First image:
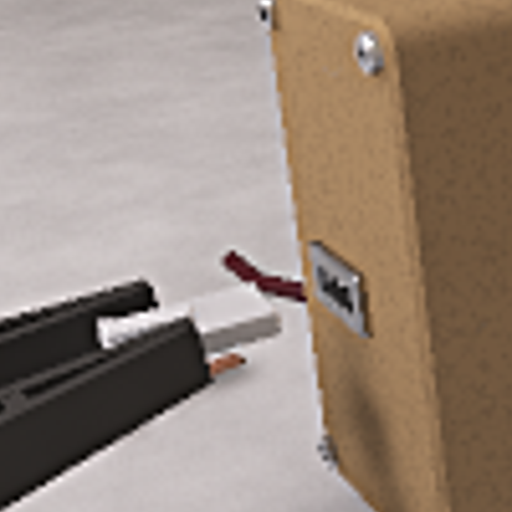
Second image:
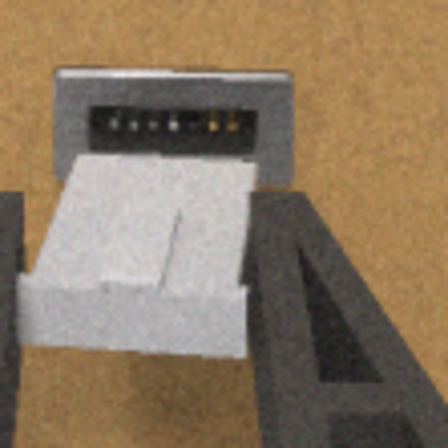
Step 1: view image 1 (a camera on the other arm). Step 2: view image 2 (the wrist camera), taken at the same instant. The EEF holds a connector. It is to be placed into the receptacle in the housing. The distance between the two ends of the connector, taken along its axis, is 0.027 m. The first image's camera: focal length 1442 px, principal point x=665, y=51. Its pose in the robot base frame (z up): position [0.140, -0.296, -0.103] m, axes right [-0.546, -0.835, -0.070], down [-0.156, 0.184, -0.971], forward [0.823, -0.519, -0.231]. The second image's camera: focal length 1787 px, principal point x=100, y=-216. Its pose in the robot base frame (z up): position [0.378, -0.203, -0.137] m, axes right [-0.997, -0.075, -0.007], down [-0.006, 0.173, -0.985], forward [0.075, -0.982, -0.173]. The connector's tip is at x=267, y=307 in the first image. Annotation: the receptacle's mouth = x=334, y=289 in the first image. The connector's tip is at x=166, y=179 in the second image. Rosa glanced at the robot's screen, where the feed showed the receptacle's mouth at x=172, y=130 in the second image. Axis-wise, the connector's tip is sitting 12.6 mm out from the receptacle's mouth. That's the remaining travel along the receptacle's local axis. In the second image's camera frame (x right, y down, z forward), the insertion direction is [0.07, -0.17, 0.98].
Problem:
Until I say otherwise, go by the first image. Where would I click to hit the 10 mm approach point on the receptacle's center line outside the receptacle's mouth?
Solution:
x=281, y=304
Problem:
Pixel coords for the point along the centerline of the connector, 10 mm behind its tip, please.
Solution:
x=210, y=323
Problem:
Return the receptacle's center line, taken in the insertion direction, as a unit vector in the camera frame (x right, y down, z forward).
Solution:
[0.83, -0.18, 0.52]
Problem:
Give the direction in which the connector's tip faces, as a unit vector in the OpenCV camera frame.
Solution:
[0.87, -0.20, 0.45]
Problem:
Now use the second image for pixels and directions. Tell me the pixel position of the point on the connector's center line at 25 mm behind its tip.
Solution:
x=133, y=308
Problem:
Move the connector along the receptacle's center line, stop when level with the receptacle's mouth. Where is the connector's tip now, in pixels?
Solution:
x=171, y=130
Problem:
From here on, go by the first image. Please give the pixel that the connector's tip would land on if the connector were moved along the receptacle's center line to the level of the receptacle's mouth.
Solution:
x=334, y=288
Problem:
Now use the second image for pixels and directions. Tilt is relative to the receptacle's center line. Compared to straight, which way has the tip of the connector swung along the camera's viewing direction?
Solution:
Toward the camera
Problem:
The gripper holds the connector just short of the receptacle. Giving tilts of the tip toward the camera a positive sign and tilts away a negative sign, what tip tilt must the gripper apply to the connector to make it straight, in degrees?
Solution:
-2°
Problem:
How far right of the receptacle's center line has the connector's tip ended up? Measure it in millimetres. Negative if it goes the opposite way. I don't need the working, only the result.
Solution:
-0.1
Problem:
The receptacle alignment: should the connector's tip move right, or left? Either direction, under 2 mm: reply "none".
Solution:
none
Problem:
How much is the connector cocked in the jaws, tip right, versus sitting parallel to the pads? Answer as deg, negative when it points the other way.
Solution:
7
